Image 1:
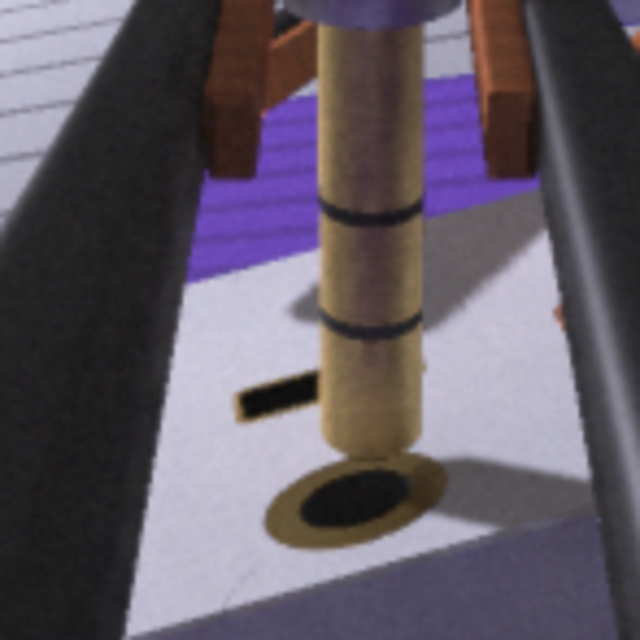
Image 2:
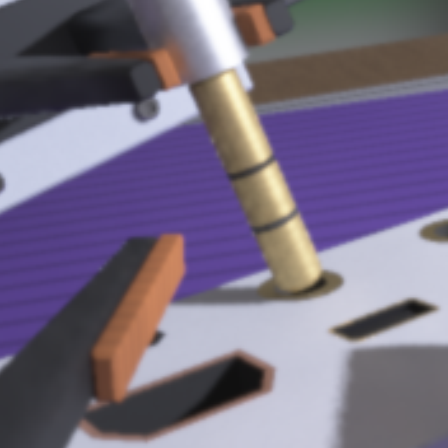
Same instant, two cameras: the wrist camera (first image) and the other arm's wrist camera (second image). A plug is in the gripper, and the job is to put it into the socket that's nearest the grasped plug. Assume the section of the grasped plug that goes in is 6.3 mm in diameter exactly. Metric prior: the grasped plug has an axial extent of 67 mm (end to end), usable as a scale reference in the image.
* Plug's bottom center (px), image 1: [371, 442]
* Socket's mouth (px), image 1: [355, 499]
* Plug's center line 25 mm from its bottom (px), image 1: [371, 74]
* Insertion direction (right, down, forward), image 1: [0.24, 0.96, 0.15]
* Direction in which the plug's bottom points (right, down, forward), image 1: [0.00, 0.96, 0.28]
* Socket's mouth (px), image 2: [300, 285]
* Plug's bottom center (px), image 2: [302, 283]
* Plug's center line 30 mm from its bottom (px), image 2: [208, 70]
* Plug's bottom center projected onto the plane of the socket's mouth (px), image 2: [303, 295]
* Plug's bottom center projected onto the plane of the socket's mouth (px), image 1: [377, 467]
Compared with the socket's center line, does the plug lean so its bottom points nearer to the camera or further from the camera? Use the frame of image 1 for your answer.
Further
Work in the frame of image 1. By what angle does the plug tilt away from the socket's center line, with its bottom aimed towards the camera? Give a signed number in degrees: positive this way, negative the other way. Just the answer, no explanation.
-9
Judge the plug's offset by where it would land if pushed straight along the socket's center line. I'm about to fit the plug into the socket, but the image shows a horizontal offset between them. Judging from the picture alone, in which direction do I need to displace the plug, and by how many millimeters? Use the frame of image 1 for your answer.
Left, 1.8 mm.
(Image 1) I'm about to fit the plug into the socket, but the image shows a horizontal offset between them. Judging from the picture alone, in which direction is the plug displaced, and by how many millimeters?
Right, 1.8 mm.
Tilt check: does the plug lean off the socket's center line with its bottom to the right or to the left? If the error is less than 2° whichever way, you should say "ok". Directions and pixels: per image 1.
Left
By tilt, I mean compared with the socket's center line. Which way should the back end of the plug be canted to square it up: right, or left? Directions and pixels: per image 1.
It should be canted left.
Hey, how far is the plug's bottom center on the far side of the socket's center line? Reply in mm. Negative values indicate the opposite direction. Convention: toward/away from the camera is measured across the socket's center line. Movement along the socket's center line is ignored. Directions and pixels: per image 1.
+3.4
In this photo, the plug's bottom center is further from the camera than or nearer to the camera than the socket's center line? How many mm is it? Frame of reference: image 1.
Further, 3.4 mm
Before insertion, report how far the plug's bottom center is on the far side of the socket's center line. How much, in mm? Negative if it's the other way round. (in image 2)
-3.9
